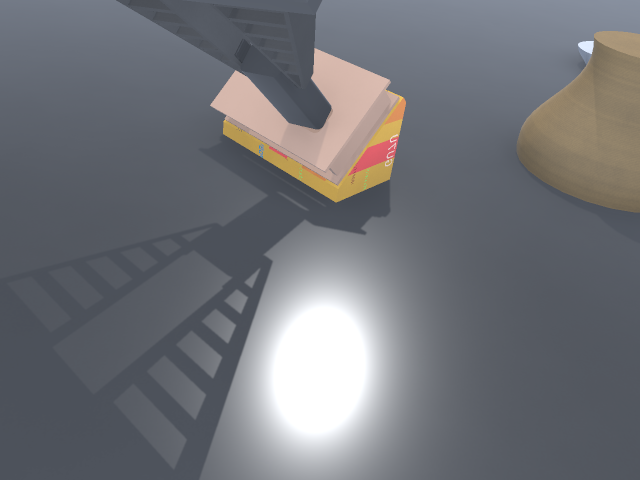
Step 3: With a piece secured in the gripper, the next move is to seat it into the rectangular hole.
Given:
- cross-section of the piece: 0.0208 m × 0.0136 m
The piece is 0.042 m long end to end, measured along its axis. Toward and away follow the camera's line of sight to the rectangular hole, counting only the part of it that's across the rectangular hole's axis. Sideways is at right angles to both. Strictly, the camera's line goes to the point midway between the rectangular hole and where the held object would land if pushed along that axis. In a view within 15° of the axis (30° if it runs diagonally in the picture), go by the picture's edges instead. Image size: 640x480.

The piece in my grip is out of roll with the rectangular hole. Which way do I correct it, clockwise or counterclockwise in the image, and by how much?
Clockwise, by 12.4°.

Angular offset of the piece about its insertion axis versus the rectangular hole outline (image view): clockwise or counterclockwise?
counterclockwise
